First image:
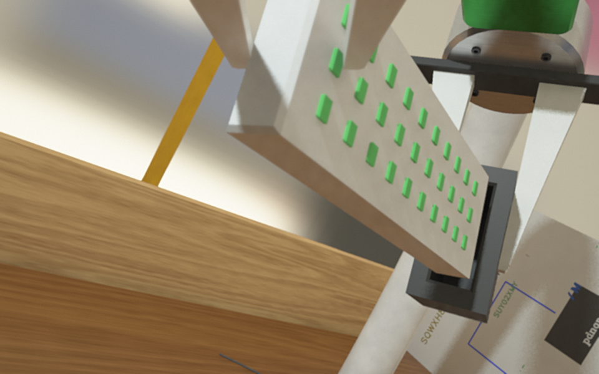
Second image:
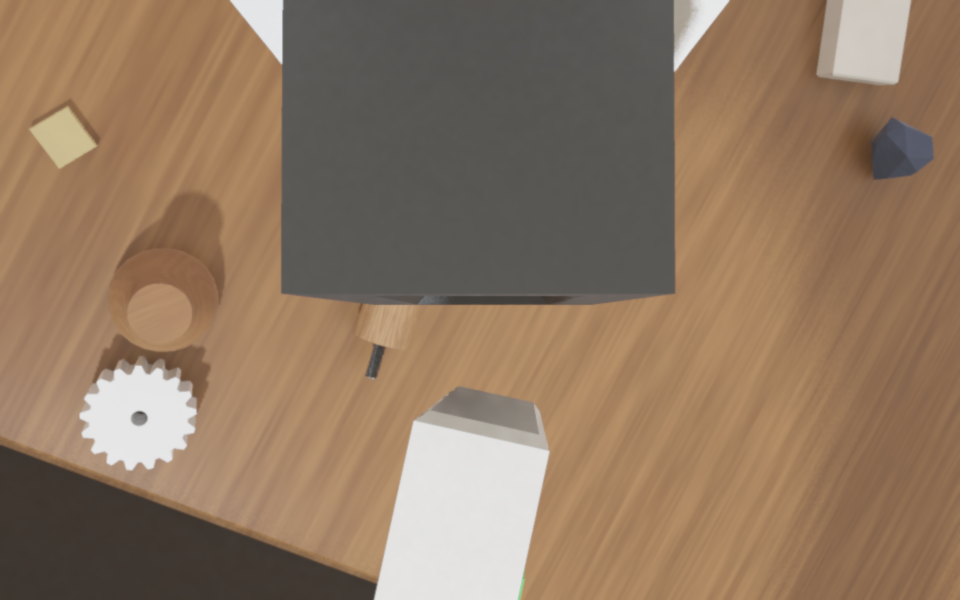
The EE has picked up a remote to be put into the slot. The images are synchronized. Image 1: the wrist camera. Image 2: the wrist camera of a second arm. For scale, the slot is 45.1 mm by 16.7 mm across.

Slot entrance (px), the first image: (461,231)
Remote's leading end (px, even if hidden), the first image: (463,225)
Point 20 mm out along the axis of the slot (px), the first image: (459,221)
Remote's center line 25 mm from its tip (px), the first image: (445,206)
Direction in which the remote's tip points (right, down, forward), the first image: [0.50, 0.33, 0.80]
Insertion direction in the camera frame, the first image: [0.31, 0.28, 0.91]
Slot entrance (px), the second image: (481,301)
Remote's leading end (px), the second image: (491,405)
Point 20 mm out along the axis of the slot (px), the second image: (481,470)
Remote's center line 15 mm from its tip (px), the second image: (464,531)
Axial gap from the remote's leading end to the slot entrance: 12 mm
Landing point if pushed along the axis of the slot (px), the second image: (491,301)
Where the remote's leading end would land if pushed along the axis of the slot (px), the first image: (464,231)
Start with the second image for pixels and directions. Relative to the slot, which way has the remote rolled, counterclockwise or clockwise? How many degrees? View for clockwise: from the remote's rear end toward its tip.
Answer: Counterclockwise, 2°
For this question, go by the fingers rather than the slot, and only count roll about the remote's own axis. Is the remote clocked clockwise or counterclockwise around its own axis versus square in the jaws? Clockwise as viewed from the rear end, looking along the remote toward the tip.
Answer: Clockwise
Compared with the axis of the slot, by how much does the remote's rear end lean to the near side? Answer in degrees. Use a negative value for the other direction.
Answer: 1
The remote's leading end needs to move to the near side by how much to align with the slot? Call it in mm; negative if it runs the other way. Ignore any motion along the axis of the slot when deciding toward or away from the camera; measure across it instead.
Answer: 0
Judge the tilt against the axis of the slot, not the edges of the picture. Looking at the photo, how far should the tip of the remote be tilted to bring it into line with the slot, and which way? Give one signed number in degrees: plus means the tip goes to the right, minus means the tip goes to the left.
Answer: -12°
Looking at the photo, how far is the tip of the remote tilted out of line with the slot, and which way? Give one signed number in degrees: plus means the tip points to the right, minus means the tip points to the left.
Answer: 12°
